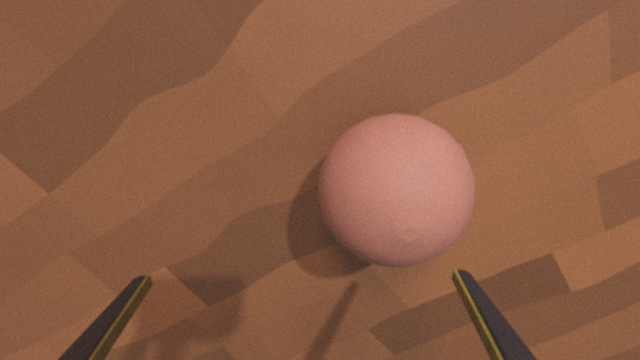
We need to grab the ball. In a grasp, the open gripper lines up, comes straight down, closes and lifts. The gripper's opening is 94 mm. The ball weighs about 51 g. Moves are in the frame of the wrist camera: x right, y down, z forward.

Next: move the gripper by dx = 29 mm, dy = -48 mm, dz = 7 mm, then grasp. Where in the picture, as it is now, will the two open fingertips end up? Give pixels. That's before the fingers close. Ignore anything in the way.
(249, 131) and (532, 123)

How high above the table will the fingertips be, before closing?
27 mm

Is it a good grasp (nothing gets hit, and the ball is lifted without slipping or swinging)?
No.

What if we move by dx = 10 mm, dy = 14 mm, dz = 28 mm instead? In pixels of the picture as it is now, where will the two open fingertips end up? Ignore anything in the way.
(213, 291) and (448, 287)

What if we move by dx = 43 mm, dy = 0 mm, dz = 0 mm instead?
(288, 278) and (592, 273)

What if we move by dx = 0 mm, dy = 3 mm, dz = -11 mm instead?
(131, 300) and (468, 295)

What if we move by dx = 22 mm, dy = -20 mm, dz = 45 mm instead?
(251, 205) and (460, 200)
